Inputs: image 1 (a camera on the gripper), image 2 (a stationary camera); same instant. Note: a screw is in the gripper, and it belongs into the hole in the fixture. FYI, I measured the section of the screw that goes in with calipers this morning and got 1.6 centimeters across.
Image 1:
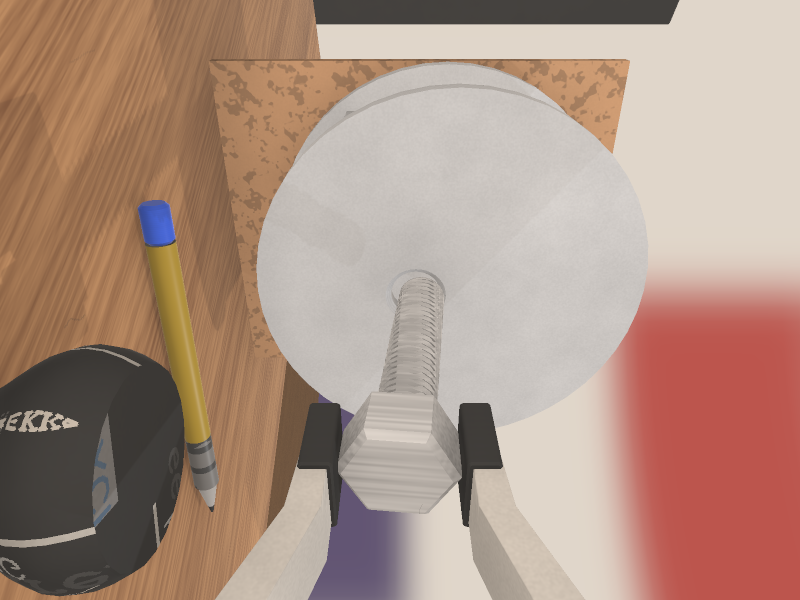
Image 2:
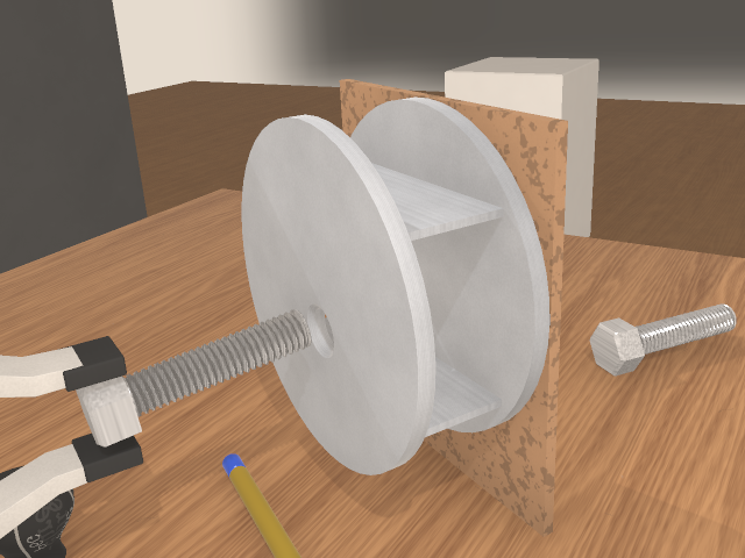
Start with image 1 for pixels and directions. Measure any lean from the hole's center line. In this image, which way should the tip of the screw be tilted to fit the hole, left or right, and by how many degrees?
Left, 6 degrees
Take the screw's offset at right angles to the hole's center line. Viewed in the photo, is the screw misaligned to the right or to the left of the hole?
Right
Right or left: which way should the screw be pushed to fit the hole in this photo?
It should be pushed to the left.
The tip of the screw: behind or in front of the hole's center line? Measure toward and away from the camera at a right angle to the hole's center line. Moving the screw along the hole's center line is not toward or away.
In front
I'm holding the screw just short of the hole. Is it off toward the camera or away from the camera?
It's off toward the camera.
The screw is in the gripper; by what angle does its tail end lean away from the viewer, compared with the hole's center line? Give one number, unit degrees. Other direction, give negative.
-1
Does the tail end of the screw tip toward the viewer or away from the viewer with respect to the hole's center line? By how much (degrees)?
1° toward
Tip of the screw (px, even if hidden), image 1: [421, 296]
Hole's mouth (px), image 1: [415, 296]
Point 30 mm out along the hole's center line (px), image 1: [417, 343]
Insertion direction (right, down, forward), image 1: [0.00, -0.50, 0.86]
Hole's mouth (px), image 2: [320, 331]
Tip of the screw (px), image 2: [302, 327]
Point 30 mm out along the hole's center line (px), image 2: [247, 353]
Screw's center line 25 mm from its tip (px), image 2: [242, 351]
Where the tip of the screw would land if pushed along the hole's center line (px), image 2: [315, 323]
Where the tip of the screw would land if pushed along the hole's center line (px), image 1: [421, 288]
